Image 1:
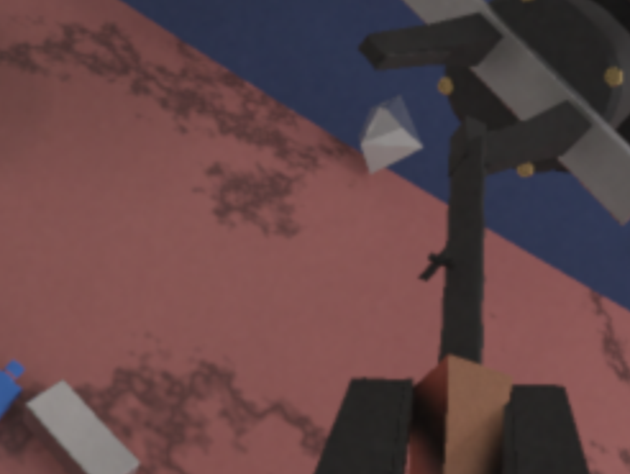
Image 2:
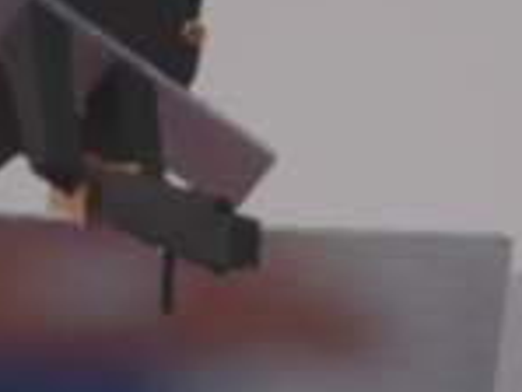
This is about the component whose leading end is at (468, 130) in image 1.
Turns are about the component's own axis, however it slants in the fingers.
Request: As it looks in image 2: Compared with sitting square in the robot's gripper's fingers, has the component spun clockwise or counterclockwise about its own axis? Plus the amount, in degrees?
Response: counterclockwise, 29.3°
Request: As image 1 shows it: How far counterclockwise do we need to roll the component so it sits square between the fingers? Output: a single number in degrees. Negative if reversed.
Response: 29.3
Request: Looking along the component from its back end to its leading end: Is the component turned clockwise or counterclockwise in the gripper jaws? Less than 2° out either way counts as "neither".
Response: clockwise
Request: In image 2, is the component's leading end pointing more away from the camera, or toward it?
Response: toward
